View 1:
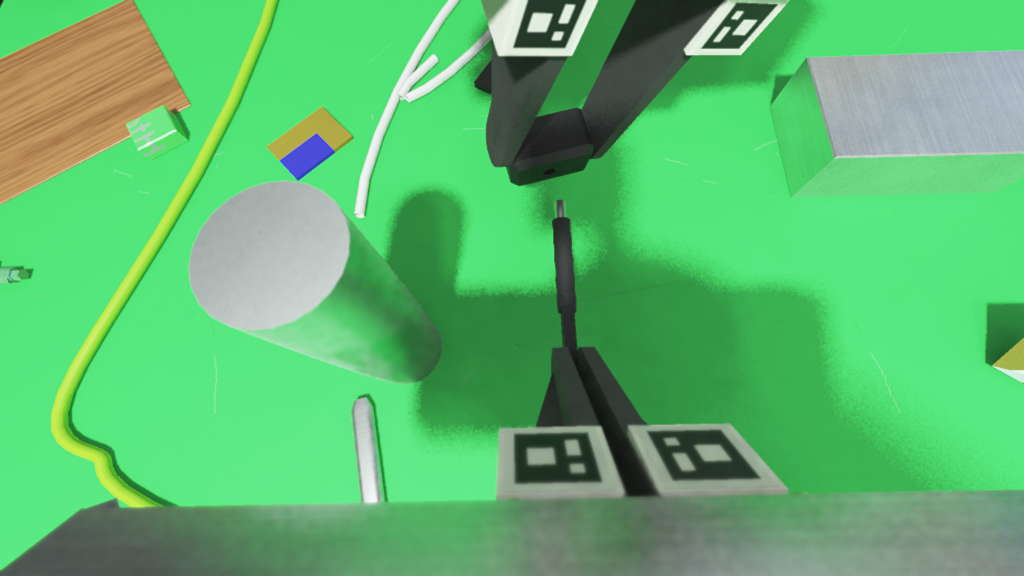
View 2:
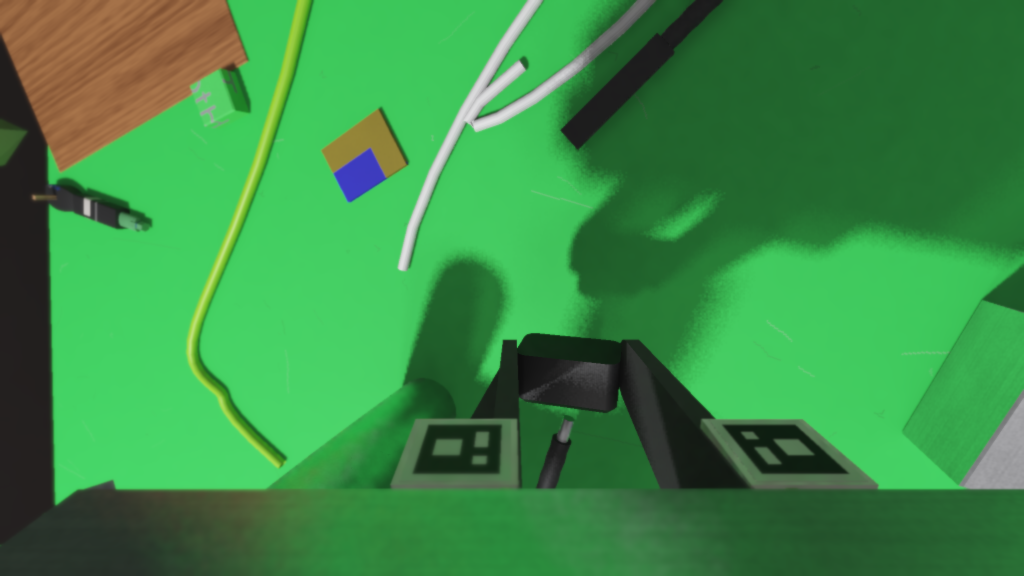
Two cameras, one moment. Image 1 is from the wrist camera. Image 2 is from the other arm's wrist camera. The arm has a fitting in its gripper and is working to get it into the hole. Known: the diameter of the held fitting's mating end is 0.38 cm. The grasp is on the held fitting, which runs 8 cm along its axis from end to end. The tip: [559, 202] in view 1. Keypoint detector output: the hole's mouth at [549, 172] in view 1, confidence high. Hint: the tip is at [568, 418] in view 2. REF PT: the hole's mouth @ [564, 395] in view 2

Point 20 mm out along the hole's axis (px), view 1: [567, 226]
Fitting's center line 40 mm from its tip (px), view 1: [567, 314]
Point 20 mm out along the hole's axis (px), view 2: [563, 452]
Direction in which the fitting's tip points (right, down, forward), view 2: [0.26, -0.94, -0.22]
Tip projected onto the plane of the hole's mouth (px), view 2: [569, 390]
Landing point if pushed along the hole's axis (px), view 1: [551, 176]
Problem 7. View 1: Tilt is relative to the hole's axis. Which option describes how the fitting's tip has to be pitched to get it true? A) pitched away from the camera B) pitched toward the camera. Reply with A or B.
B
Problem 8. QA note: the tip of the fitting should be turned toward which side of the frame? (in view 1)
Left
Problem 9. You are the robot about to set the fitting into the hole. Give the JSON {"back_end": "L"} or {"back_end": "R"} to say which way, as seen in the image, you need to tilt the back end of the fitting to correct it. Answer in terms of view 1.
{"back_end": "R"}
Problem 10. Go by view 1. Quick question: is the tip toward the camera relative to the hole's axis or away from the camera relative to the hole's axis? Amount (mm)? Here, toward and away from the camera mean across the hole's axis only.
Away, 3.8 mm
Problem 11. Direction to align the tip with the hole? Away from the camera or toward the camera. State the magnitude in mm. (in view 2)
Toward, 3.5 mm
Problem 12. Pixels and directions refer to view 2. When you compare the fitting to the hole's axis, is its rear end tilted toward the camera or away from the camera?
Toward
